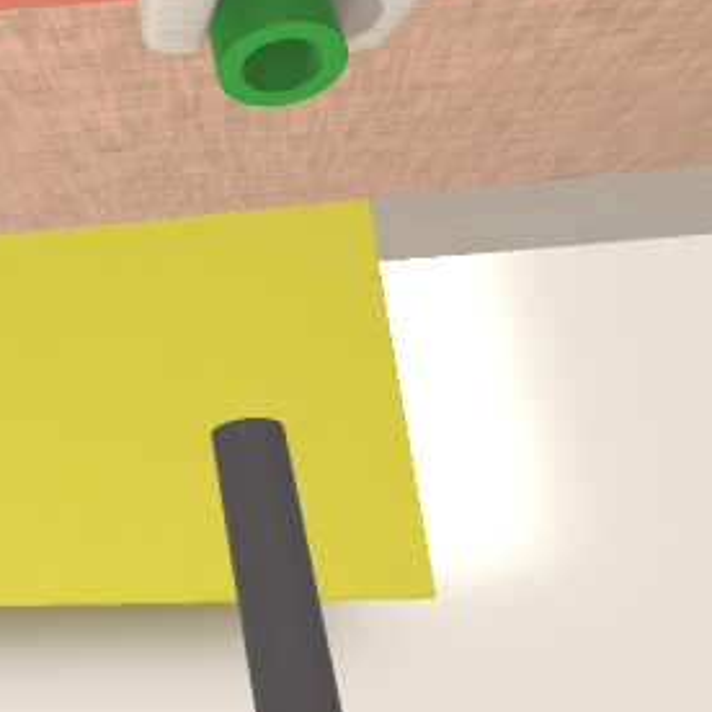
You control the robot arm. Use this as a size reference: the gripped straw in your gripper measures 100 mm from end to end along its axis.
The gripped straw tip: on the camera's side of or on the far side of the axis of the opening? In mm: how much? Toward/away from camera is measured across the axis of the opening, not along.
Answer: 24 mm to the far side
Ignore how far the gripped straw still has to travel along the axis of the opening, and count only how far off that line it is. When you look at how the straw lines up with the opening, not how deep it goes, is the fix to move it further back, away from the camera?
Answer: No
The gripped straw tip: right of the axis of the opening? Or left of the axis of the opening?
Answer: left
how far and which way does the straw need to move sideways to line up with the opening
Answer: 12 mm right
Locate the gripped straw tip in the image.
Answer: (247, 431)
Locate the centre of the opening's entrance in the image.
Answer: (282, 66)
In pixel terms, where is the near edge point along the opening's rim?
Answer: (278, 40)
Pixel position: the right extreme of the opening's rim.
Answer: (323, 57)
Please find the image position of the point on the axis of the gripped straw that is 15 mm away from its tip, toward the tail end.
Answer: (273, 573)
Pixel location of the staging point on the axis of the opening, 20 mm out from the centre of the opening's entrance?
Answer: (322, 220)
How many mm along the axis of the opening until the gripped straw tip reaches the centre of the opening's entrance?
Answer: 30 mm
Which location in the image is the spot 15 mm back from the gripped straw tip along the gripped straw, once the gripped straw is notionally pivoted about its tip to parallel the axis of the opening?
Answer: (273, 572)
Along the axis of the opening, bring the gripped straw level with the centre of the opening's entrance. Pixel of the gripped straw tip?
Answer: (206, 205)
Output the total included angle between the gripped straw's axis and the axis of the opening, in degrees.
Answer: 2
